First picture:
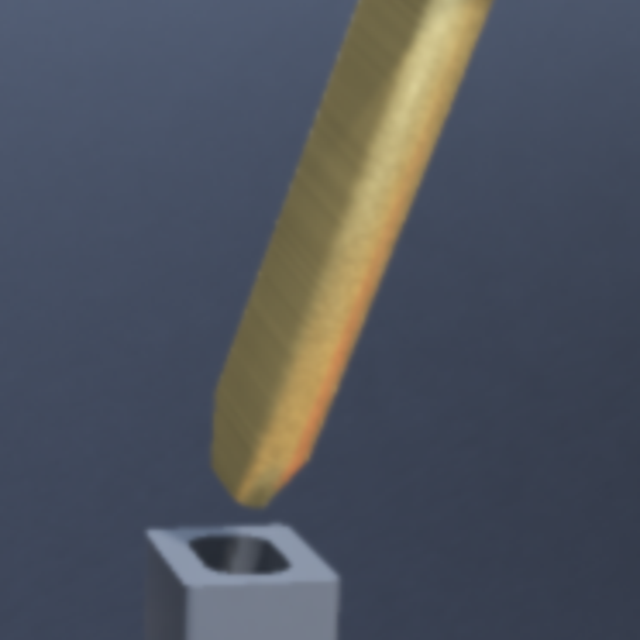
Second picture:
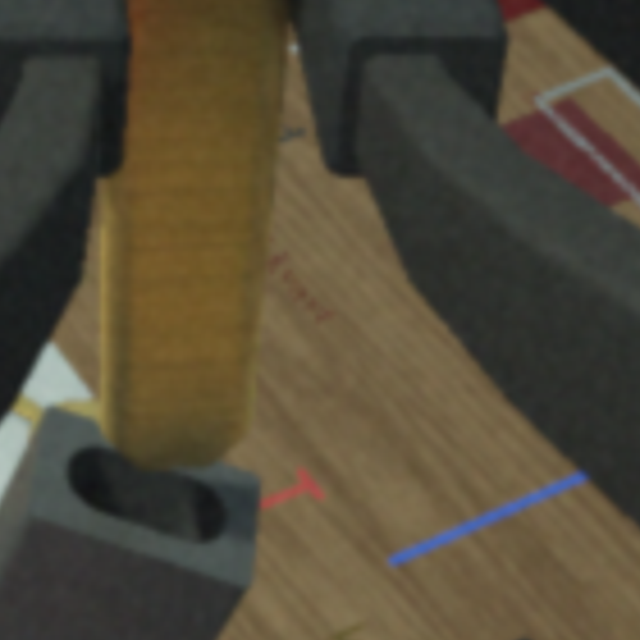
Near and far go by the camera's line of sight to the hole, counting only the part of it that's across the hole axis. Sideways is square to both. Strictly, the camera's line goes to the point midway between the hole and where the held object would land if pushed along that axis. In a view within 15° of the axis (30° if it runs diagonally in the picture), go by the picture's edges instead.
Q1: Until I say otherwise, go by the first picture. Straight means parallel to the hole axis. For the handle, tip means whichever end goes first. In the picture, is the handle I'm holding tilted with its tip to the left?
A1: Yes

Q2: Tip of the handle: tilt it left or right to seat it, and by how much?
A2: Right by 18°

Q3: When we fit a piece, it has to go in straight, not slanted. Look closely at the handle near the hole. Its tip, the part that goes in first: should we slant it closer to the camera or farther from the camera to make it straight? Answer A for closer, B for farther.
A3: A

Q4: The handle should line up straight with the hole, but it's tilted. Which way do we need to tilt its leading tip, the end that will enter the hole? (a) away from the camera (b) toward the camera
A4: b

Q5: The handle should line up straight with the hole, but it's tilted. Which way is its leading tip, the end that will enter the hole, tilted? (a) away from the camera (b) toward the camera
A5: a

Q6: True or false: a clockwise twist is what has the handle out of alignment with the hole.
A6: False
